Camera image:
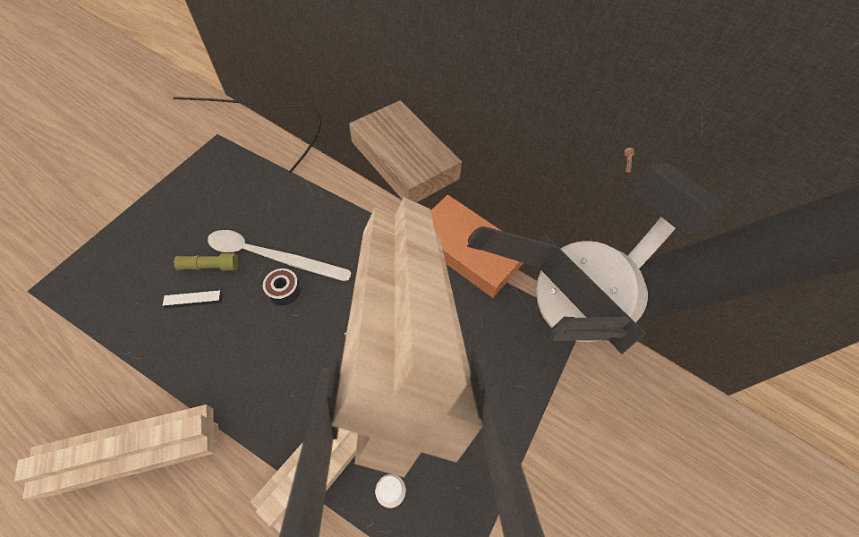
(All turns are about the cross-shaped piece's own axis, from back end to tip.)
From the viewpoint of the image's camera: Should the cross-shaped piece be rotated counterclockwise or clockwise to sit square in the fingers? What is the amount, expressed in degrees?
counterclockwise, 27°
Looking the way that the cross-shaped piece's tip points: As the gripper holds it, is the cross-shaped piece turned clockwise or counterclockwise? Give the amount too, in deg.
clockwise, 27°
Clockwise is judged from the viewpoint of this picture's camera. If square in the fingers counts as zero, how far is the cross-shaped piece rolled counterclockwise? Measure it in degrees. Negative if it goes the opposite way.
-27
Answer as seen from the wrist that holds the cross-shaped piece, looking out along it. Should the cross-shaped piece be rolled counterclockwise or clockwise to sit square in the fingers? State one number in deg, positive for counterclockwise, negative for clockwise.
27
